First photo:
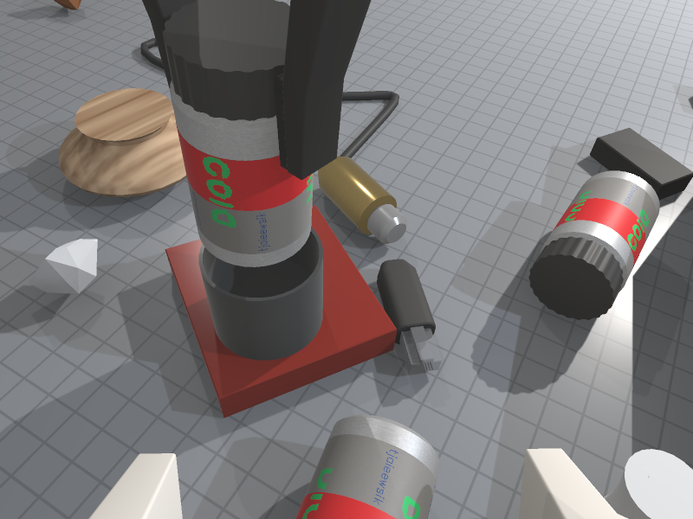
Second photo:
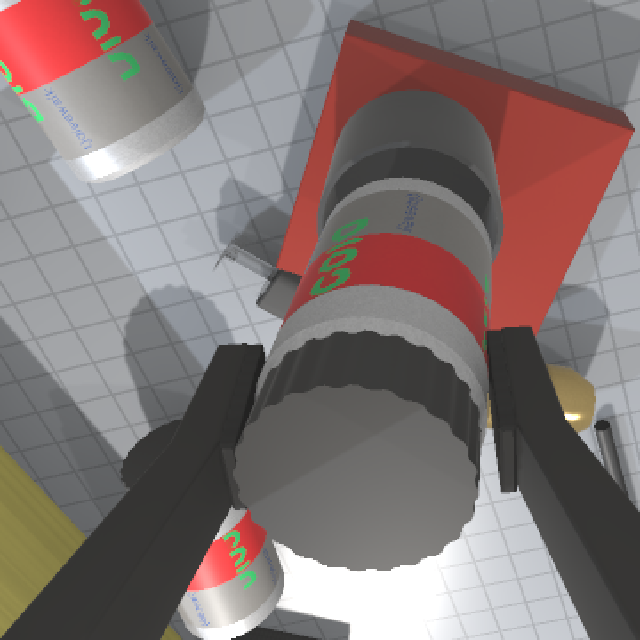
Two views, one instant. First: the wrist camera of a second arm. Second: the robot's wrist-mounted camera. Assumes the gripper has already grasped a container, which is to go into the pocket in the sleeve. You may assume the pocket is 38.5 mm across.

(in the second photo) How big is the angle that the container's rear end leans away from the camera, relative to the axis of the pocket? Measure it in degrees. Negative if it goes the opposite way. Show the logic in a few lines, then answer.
Leading end at [406, 251]
50 mm back along its center line: [371, 410]
If it were straight, that would be at [396, 415]
The difference has a component of 2.4 px toward the camera
At about 5.21 px/mm, that's 2.4 / 5.21 = 0.5 mm
Its rear end leans asin(0.5 / 50) = 1° that way, so its leading end points away from the camera
=> -1

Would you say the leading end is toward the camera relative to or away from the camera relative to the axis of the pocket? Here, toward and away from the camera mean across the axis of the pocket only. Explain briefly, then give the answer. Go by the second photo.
The second photo: leading end at [406, 251], pocket at [410, 228]
The first photo: leading end at [255, 227], pocket at [261, 252]
Let g be the gap along the axis, d the offset away from the second photo's camera, and s the offset to the right in the second photo
s ≈ -0.4 mm
In the second photo it looks 4.8 mm out along the axis: 0.47 g + 0.88 d = 4.8
In the first photo it looks 8.1 mm out along the axis: 0.69 g + 0.36 d + 0.63 s = 8.1
Solving: g = 12.8 mm, d = -1.4 mm
=> Toward

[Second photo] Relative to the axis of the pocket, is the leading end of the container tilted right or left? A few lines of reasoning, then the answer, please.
Leading end at [406, 251]
50 mm back along its center line: [371, 410]
If it were straight, that would be at [396, 415]
The difference has a component of 25.1 px left
At about 6.67 px/mm, that's 25.1 / 6.67 = 3.8 mm
Its rear end leans asin(3.8 / 50) = 4° that way, so its leading end points right
=> Right
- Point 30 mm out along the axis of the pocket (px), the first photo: [253, 182]
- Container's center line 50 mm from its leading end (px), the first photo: [244, 89]
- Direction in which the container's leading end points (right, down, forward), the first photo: [-0.08, 0.63, 0.78]
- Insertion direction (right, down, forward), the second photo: [-0.01, -0.45, 0.89]
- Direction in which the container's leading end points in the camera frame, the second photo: [0.07, -0.44, 0.90]
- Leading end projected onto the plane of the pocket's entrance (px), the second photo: [408, 222]
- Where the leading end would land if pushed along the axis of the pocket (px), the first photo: [259, 255]
